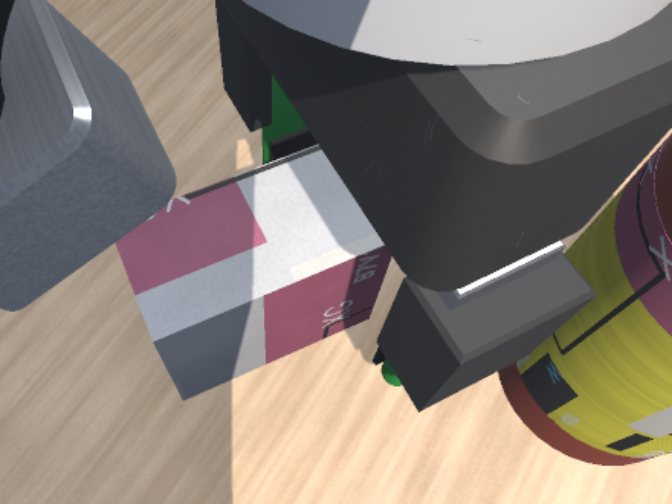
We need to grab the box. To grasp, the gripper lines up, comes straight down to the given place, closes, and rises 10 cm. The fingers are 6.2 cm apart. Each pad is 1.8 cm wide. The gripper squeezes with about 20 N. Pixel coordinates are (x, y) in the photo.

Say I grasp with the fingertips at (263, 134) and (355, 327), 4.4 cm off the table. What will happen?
It's held firmly, and lifts cleanly.
